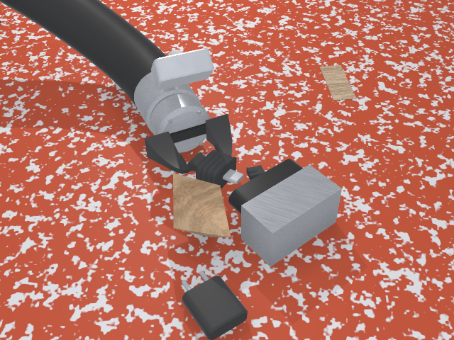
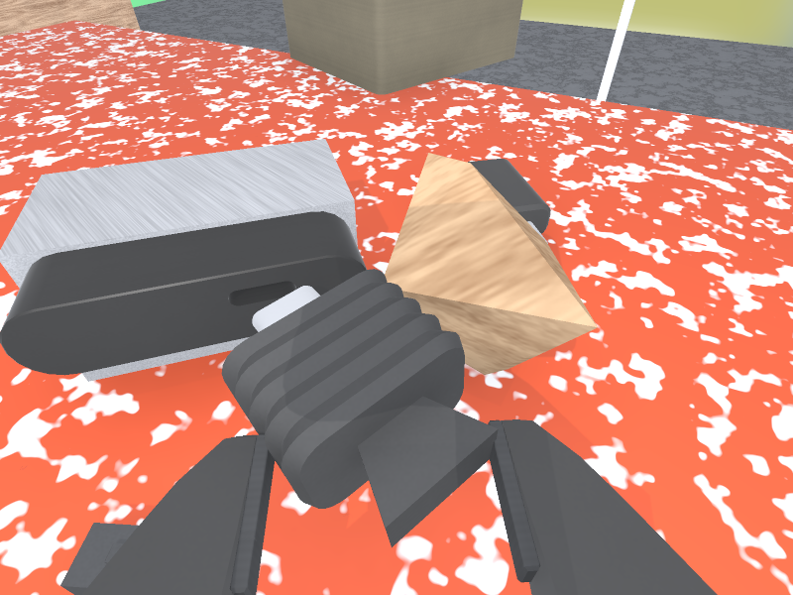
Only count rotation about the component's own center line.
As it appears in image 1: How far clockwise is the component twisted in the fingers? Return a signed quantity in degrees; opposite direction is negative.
6
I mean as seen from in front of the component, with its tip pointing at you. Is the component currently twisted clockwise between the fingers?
Yes
